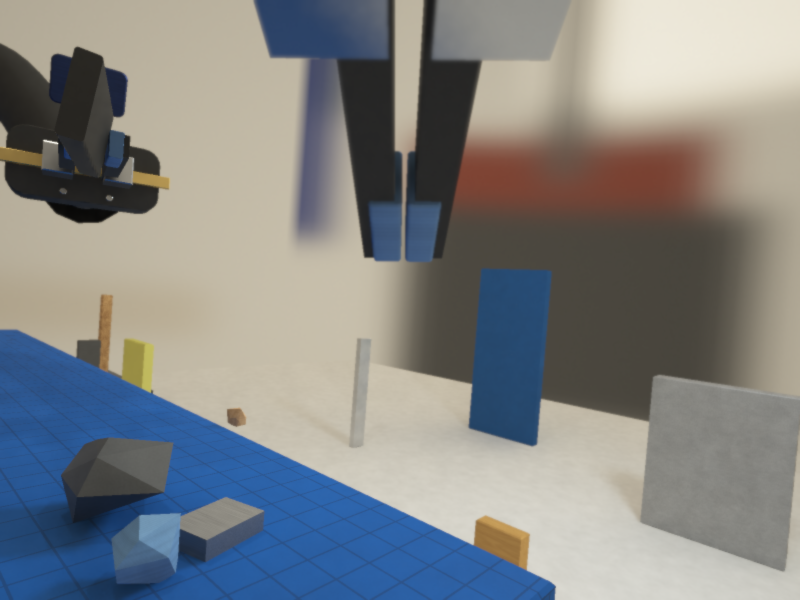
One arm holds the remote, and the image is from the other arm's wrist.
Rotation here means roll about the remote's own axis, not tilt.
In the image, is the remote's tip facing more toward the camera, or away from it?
Toward

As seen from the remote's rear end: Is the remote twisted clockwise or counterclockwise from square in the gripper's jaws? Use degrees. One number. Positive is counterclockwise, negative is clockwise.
8.3

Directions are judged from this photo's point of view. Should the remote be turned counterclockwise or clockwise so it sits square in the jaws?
Counterclockwise

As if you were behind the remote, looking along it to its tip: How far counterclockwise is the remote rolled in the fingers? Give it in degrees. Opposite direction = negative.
8.3
